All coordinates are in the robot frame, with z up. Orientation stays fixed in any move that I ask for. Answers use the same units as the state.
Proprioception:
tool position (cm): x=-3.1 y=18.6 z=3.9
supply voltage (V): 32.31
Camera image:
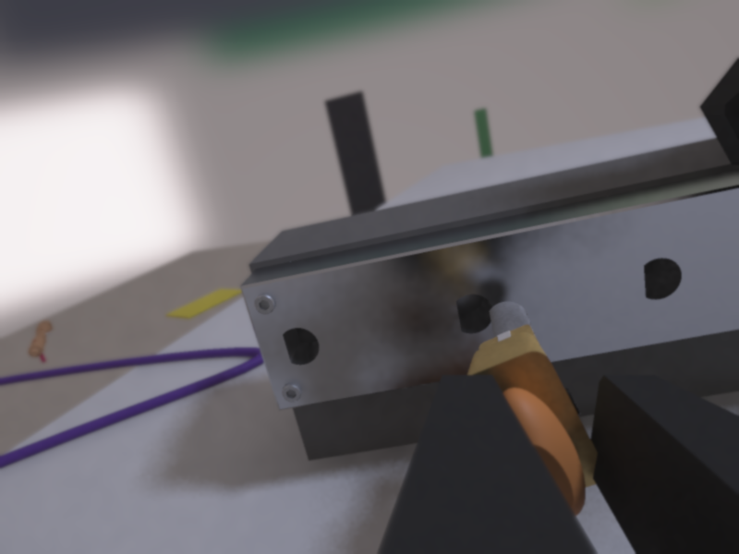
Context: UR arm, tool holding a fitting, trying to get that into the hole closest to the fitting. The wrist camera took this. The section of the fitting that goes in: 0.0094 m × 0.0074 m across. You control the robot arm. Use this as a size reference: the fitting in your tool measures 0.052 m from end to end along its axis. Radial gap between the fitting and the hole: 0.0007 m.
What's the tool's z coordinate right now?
3.9 cm
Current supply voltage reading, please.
32.31 V
